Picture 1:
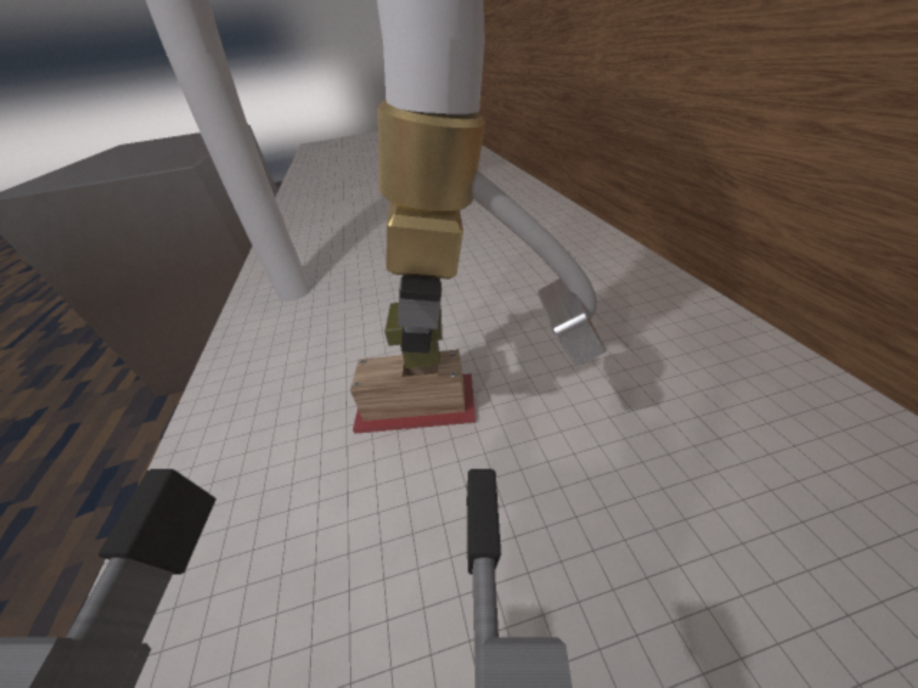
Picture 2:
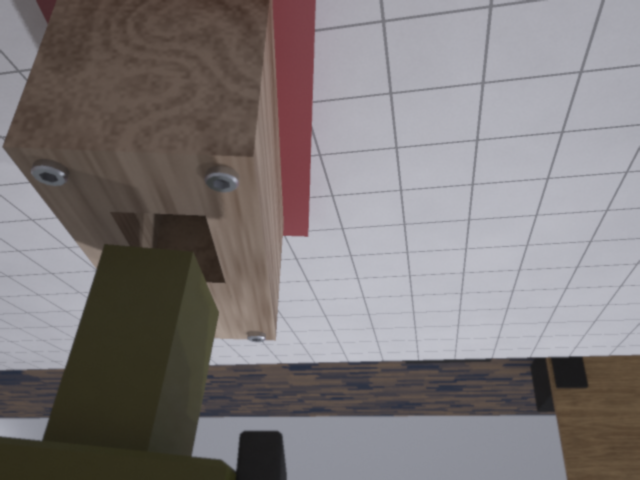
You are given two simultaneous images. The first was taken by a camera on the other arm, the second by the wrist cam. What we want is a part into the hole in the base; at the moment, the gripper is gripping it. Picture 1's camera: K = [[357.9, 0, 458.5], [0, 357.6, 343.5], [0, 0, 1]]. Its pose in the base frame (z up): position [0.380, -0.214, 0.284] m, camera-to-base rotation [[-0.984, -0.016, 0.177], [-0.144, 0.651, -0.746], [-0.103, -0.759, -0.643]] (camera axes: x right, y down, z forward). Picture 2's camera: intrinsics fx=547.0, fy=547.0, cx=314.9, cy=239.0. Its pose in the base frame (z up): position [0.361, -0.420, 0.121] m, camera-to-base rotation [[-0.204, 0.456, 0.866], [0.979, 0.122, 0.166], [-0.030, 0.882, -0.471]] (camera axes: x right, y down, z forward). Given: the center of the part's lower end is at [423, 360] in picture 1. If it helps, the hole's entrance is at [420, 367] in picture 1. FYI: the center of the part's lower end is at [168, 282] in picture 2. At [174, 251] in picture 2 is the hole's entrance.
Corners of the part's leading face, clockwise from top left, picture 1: [406, 357], [440, 353], [440, 364], [405, 368]
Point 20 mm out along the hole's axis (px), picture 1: [416, 350]
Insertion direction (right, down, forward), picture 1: [0.10, 0.76, 0.64]
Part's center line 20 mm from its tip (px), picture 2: [143, 383]
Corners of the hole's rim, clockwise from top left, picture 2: [109, 211], [205, 215], [225, 283], [150, 280]
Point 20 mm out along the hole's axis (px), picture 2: [159, 343]
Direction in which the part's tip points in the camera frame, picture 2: [0.10, -0.88, 0.47]
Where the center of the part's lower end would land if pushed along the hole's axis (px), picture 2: [175, 243]
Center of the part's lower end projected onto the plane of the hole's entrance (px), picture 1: [425, 368]
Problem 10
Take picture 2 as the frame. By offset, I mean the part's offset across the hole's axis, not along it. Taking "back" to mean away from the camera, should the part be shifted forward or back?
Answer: back
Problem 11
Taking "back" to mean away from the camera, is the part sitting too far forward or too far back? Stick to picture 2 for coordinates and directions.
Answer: too far forward
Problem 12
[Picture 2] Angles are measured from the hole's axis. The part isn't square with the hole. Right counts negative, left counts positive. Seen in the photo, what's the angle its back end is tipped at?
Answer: 4°
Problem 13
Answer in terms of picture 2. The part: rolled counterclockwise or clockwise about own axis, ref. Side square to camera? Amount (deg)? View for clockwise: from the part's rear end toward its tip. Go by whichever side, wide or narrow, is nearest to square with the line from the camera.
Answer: Counterclockwise, 18 deg
